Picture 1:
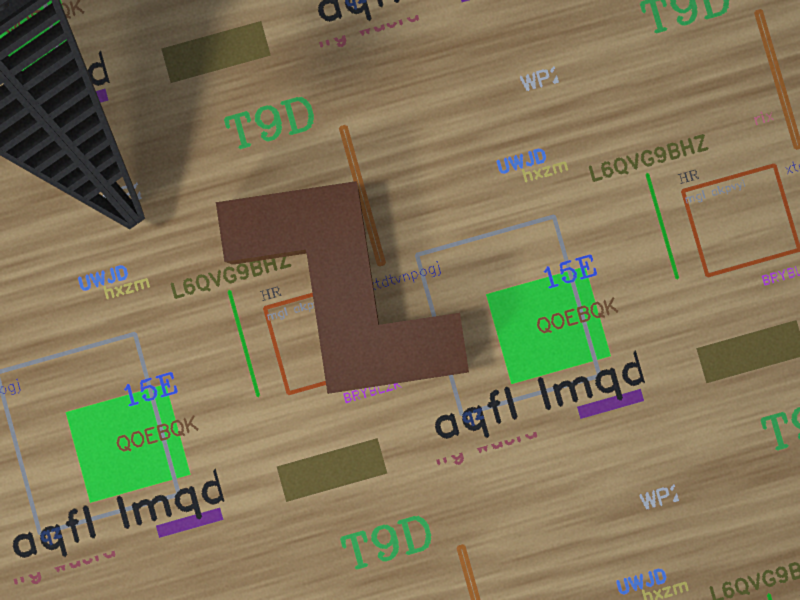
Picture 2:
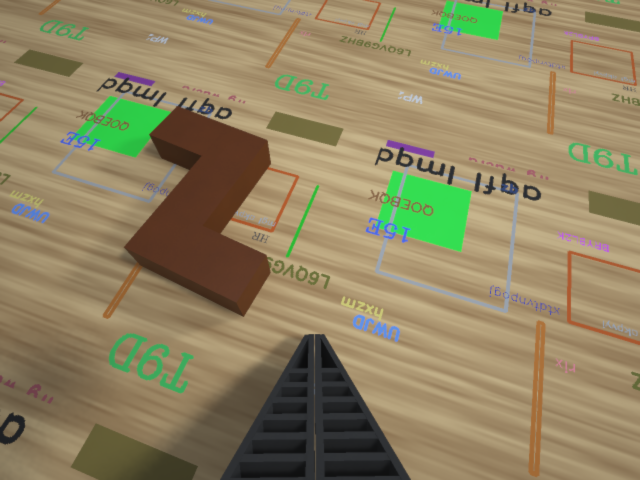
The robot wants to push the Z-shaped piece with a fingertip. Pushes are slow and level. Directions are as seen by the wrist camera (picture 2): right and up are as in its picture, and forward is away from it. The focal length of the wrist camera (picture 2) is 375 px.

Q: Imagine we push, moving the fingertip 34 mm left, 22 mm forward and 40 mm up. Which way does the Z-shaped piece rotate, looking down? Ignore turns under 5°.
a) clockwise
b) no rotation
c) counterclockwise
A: b

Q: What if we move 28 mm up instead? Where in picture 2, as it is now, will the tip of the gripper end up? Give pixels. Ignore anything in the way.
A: (314, 285)

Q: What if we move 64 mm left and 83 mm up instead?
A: (172, 163)

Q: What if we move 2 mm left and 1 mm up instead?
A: (310, 347)

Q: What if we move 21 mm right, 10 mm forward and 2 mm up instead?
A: (358, 337)
